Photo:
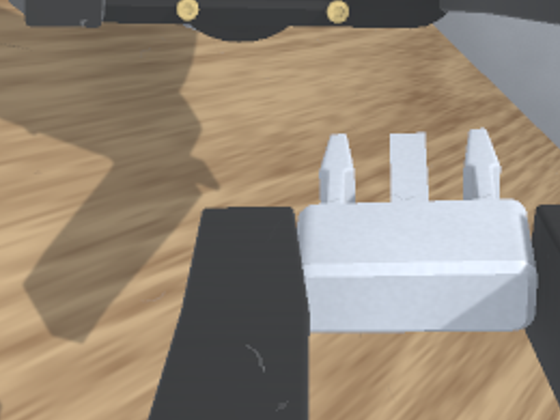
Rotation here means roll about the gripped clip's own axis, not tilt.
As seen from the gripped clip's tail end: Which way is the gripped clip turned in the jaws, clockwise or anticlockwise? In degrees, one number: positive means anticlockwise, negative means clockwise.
5

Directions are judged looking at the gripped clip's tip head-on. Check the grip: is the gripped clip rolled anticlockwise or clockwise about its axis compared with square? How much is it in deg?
5° clockwise

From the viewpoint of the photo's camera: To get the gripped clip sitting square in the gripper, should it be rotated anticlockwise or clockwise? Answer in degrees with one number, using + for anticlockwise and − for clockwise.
-5
